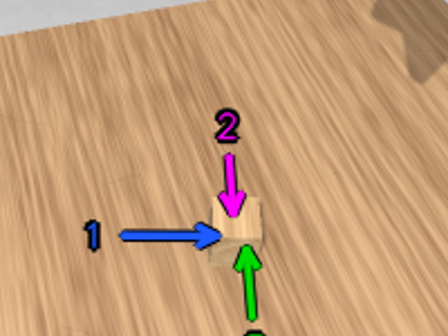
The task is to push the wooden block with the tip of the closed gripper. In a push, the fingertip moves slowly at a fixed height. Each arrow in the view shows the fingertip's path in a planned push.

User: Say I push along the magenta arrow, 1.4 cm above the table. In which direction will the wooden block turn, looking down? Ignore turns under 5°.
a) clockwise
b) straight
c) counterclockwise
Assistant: b
